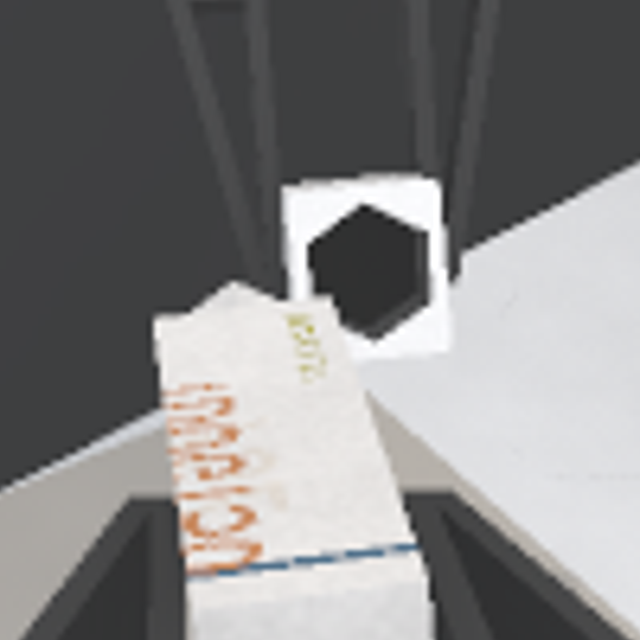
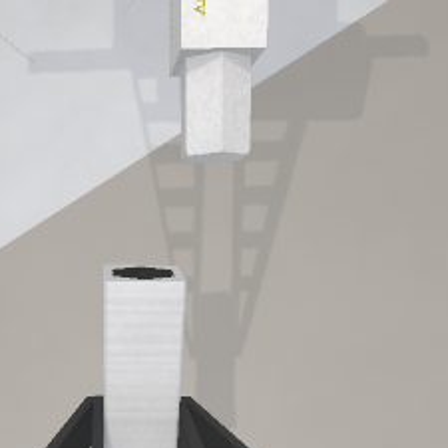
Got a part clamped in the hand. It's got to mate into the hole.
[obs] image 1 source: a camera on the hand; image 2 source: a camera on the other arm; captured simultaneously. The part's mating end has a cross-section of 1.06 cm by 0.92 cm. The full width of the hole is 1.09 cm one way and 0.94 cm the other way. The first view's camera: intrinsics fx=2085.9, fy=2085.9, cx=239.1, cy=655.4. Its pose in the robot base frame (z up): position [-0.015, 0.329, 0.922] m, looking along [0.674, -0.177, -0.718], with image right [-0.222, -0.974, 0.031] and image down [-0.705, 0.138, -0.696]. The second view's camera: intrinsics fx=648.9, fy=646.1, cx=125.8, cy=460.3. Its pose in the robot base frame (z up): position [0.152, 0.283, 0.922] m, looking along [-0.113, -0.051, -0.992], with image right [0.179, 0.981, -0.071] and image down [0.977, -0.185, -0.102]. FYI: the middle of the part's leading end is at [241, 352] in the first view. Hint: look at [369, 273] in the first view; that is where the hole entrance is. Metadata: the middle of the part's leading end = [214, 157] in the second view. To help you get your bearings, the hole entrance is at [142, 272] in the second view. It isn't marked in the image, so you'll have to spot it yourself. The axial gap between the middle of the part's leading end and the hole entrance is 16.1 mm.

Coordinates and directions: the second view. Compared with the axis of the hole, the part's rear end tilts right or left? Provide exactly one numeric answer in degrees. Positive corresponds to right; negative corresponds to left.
-3.6
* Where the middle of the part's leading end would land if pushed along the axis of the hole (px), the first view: [240, 333]

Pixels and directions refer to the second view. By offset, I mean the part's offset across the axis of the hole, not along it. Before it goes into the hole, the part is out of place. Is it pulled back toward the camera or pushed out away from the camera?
Pushed out

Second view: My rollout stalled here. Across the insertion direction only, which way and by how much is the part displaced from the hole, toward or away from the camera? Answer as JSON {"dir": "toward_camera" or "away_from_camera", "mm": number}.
{"dir": "away_from_camera", "mm": 4.9}
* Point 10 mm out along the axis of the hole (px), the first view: [378, 280]

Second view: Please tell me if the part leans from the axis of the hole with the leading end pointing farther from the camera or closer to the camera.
Closer
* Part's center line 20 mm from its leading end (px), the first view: [261, 440]

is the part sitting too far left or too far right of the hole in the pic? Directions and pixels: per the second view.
too far right

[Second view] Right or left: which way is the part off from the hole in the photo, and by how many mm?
Right, 9.9 mm
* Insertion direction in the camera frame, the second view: [-0.02, 0.89, 0.45]
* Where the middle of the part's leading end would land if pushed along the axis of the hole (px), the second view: [206, 269]
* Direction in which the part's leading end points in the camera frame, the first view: [-0.06, -0.40, 0.91]
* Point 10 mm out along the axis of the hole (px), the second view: [144, 203]

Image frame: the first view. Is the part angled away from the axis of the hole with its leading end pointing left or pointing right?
Left

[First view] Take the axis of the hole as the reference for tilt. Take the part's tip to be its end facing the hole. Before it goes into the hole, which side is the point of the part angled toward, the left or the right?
It's angled toward the left.
